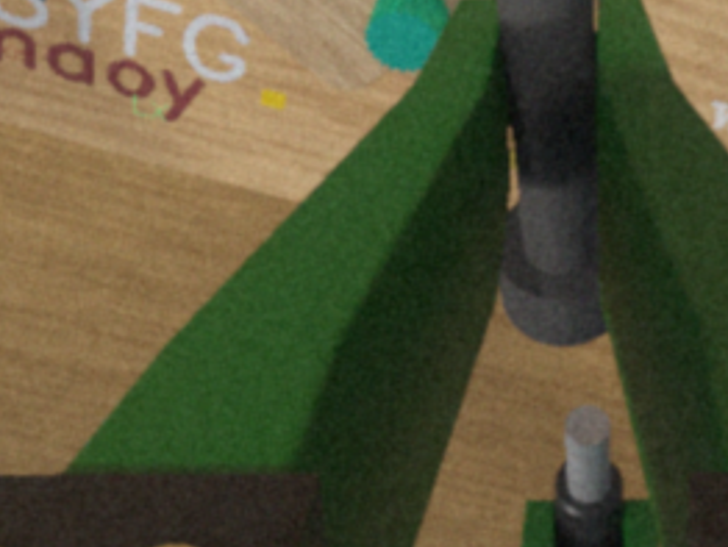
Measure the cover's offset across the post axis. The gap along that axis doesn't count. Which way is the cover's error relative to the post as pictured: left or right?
Left
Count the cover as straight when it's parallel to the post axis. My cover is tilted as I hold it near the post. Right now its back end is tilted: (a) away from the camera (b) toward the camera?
b
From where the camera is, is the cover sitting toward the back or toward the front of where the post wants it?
back
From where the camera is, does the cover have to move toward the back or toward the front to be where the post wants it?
front
